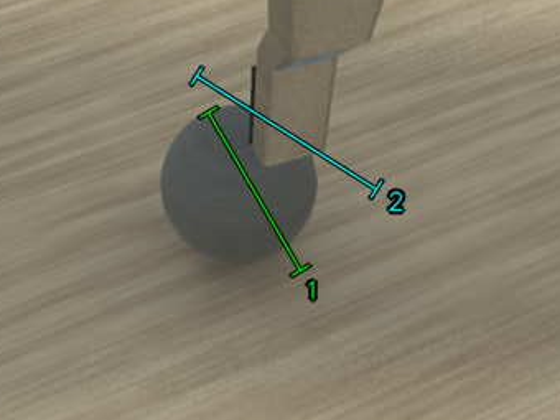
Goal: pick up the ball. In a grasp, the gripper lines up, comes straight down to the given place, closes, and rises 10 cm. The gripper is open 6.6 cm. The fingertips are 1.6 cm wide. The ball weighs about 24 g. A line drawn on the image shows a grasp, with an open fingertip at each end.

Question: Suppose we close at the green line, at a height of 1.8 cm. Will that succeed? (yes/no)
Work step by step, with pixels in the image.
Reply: Open fingertips: (208, 112) and (300, 270)
Way in: clear.
The fingers overlap it by 2.5 cm from their tips.
Width at the pads: 4.1 cm
Once gripped, the pads press on it head-on.
Weight: about 24 g
Center of mass: (238, 184), 0.4 cm horizontally from the middle of where it's gripped
The pads can hold that.
Answer: yes
